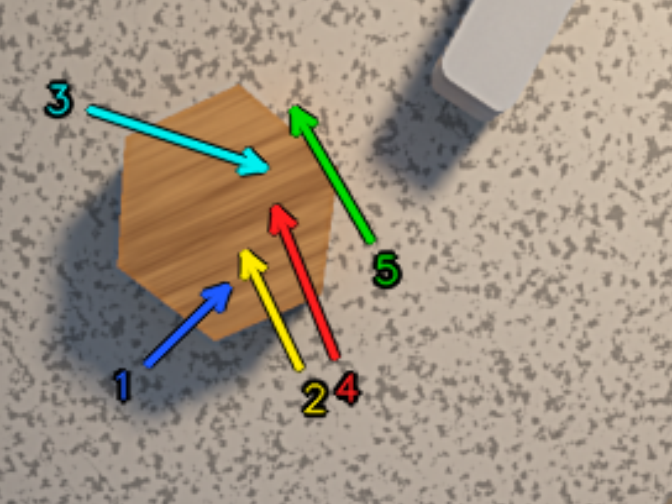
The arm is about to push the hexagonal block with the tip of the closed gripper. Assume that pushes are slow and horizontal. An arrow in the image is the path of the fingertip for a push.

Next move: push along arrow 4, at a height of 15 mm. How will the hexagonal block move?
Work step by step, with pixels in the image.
The push goes from [334, 356] to [276, 209].
In the image, it goes mostly up.
The center of mass is at [229, 219].
The push's line passes right of the center of mass.
Pushing up, right of the center of mass, turns it counterclockwise.
Answer: It slides, and turns counterclockwise by about 20° (seen from above).
